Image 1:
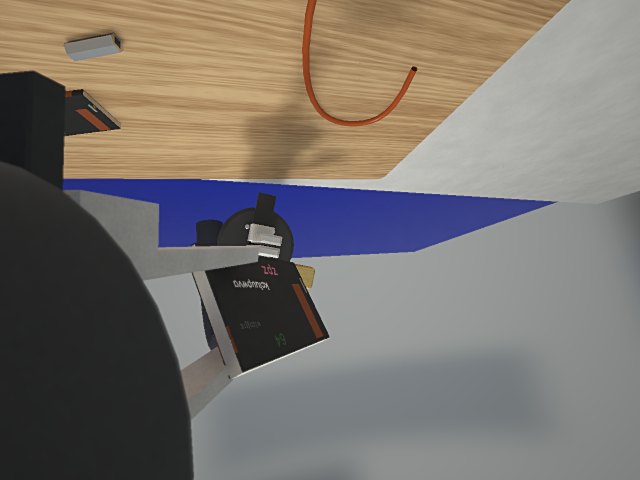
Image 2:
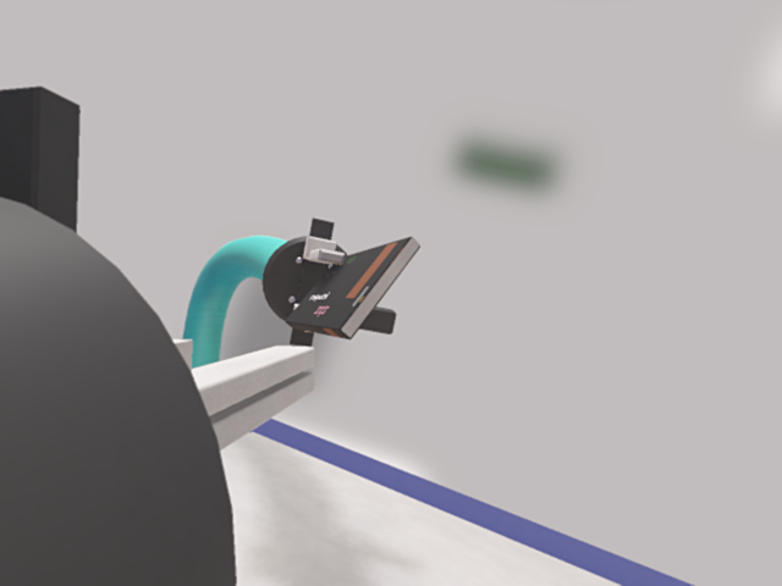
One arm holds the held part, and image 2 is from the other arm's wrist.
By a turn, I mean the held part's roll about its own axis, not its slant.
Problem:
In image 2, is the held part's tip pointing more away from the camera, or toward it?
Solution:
toward

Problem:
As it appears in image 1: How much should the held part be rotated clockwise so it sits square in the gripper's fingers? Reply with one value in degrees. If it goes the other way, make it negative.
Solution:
32

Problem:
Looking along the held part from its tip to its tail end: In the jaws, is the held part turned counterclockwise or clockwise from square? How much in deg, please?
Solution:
clockwise, 32°
